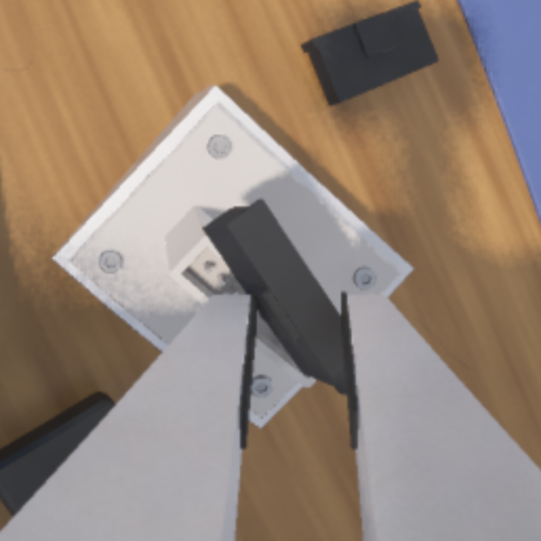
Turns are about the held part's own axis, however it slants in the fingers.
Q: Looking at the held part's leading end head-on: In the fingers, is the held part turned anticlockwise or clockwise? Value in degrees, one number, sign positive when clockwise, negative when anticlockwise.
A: +35

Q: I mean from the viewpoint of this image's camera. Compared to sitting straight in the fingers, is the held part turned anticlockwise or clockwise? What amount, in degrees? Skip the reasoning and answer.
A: anticlockwise, 35°

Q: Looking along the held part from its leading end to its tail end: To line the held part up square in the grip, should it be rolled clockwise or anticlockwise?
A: anticlockwise

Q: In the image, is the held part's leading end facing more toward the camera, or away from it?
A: away
